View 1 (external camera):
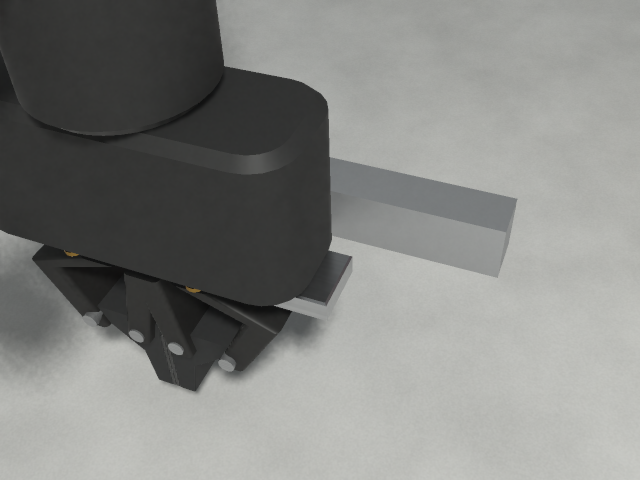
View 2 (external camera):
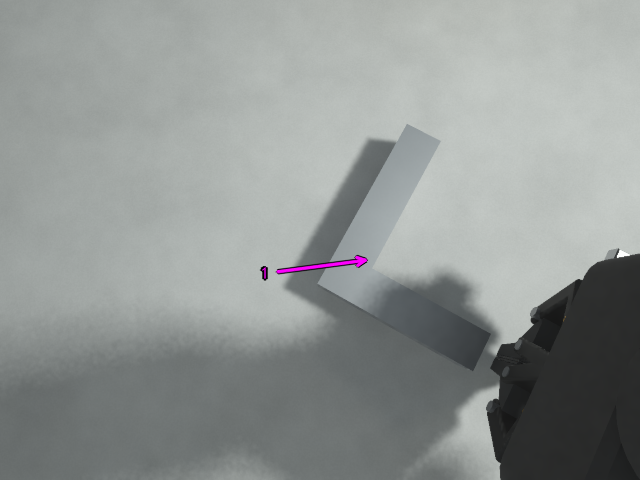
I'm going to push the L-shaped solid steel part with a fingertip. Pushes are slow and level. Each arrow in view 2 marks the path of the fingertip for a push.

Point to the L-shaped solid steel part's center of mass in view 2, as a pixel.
[392, 255]
